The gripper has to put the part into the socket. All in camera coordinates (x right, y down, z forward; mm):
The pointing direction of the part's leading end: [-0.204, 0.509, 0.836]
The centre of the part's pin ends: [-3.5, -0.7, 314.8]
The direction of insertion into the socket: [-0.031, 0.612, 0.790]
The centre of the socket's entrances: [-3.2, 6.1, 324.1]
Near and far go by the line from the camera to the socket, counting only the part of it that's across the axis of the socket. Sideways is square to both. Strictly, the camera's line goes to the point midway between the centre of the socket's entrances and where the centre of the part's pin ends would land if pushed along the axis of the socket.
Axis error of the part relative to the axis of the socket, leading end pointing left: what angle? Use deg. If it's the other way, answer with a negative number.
10
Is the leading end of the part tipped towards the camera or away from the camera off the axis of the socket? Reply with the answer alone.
away
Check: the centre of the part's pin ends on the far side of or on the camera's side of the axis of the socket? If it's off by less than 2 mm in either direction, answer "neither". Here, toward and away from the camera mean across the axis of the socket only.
neither
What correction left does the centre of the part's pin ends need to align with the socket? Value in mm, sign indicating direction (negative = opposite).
-0.7
